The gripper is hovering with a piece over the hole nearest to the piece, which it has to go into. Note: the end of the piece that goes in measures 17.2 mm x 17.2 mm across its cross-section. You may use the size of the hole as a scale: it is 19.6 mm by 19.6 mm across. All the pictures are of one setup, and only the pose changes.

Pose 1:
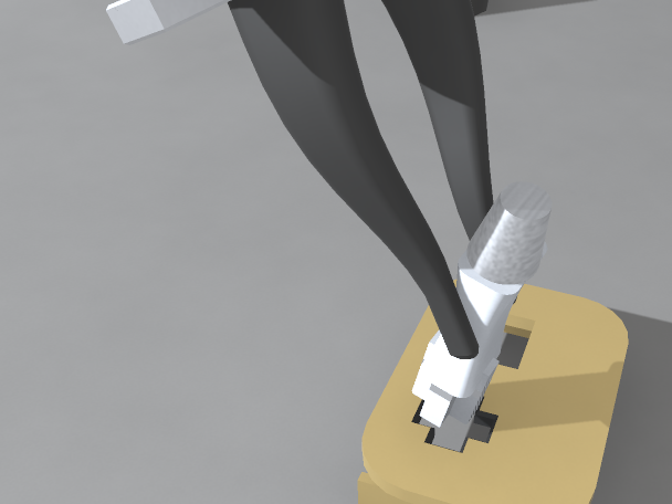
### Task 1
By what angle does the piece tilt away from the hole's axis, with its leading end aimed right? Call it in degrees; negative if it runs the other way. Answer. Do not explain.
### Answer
-11.3
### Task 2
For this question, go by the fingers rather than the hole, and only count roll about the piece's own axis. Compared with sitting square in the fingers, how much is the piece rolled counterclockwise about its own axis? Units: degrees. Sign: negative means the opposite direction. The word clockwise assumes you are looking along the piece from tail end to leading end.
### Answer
0.0
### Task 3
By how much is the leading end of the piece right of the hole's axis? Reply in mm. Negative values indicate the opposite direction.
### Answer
-3.4

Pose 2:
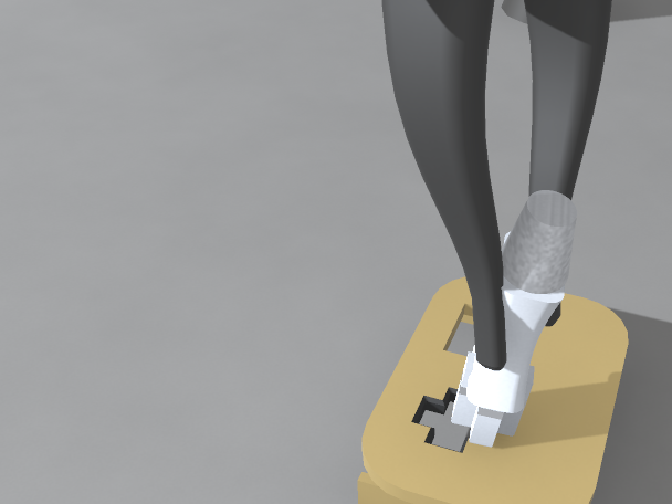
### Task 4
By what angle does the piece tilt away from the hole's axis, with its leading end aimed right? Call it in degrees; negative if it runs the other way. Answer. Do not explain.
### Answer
-7.1
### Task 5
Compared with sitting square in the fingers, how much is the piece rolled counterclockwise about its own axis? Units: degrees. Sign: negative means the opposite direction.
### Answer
30.3
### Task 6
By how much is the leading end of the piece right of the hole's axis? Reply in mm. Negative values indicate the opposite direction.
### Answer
7.6

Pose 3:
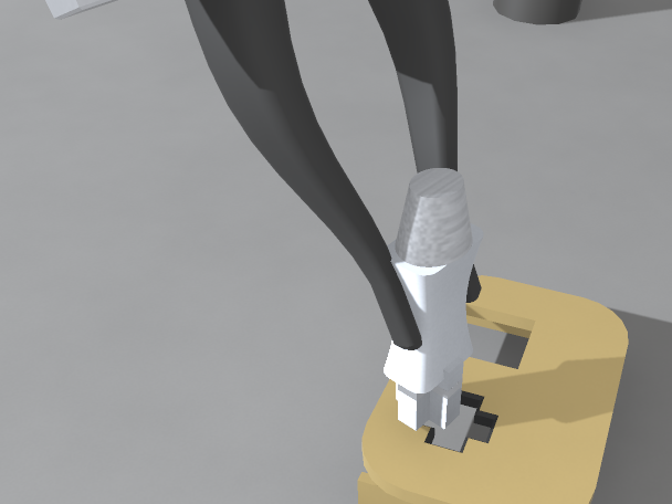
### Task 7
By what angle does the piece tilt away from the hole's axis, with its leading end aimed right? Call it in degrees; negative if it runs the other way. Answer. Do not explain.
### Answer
0.5
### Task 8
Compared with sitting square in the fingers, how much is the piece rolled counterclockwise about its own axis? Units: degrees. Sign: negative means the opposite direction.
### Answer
0.0
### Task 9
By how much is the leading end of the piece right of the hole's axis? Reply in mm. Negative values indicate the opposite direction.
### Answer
-7.8

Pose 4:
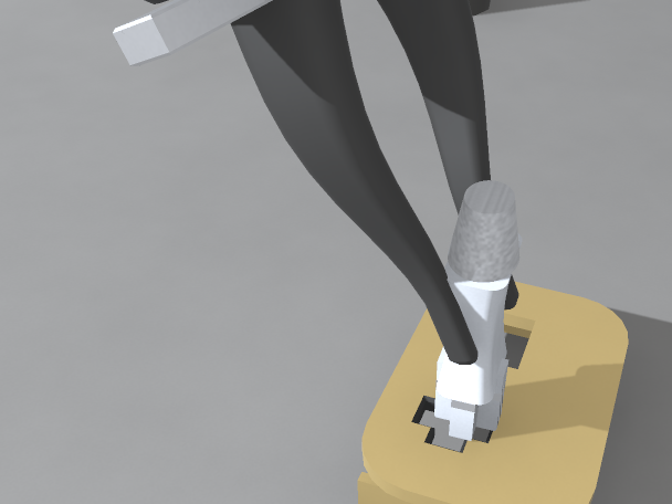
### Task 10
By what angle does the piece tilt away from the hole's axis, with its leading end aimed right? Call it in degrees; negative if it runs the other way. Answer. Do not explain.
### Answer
0.2
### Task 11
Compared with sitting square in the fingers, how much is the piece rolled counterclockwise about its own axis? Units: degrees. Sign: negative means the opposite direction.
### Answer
12.3
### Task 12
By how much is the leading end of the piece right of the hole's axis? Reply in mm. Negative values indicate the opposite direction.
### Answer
3.3

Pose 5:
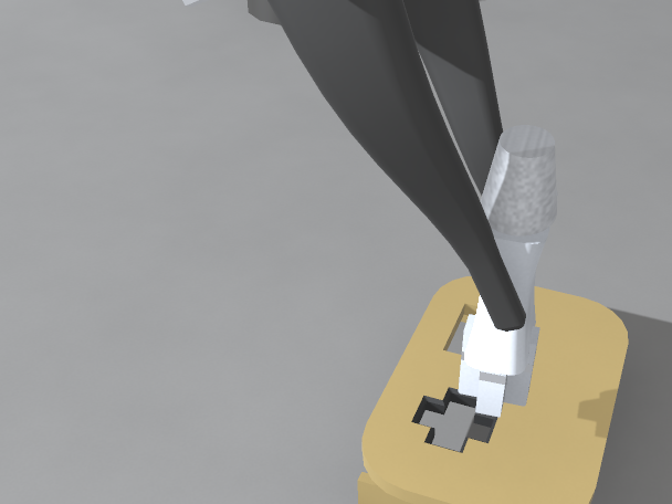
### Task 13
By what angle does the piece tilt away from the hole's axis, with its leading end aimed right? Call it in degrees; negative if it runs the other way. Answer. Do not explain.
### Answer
0.0
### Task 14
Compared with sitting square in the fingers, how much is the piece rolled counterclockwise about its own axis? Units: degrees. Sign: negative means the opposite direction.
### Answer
-1.2
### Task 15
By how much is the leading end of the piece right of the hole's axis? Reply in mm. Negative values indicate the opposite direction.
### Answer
9.2

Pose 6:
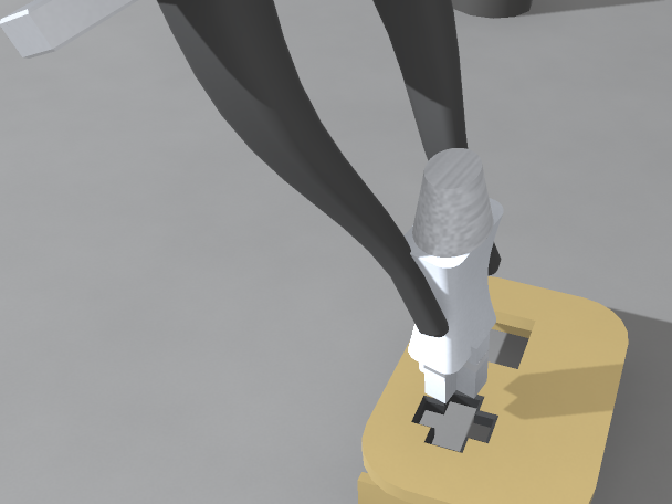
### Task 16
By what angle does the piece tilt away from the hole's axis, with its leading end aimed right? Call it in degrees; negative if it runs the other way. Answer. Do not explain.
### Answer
2.7
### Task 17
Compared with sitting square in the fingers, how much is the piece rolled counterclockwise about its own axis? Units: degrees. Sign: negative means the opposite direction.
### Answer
0.0
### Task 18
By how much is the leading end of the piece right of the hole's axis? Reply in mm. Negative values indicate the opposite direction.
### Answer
-1.6

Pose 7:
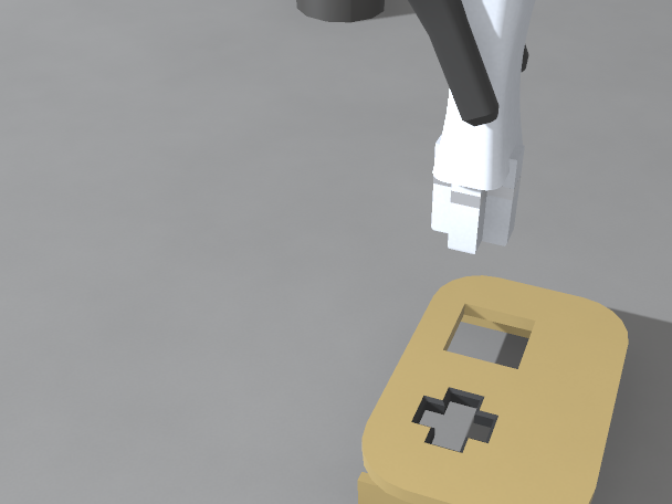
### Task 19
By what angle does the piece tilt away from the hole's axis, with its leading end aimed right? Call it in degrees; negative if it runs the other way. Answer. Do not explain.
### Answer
0.0
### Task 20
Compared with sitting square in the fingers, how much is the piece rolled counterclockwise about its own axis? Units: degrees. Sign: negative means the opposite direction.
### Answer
0.0
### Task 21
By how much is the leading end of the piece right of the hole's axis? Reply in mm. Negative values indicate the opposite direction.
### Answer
0.0

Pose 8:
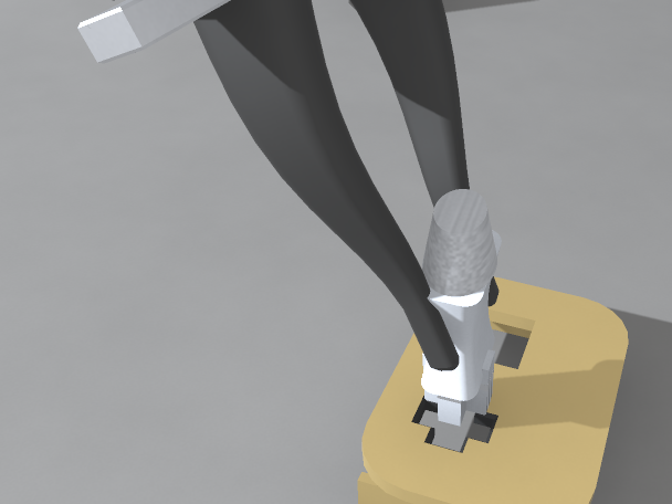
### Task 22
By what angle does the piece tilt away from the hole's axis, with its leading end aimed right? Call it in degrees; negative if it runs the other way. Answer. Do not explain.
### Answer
2.5
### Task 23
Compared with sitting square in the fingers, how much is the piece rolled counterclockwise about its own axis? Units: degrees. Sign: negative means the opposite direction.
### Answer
6.3
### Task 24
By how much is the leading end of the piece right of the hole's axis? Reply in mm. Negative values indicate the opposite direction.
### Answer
0.3
